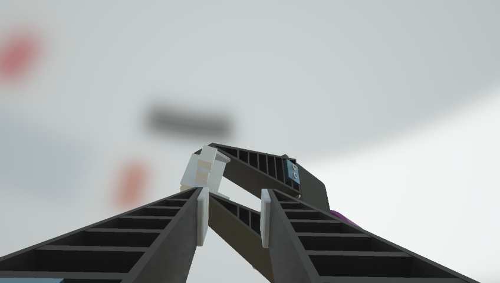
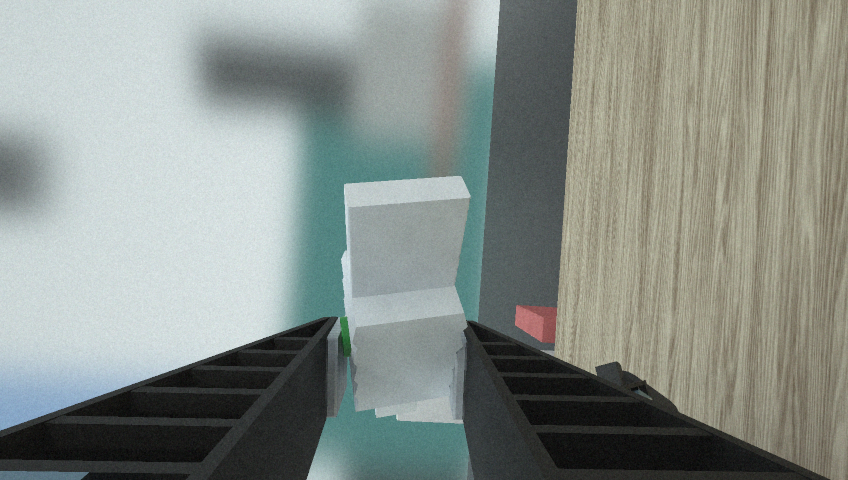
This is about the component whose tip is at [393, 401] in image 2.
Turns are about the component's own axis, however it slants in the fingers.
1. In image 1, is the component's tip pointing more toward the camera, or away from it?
Toward
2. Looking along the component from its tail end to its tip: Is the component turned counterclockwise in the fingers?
Yes
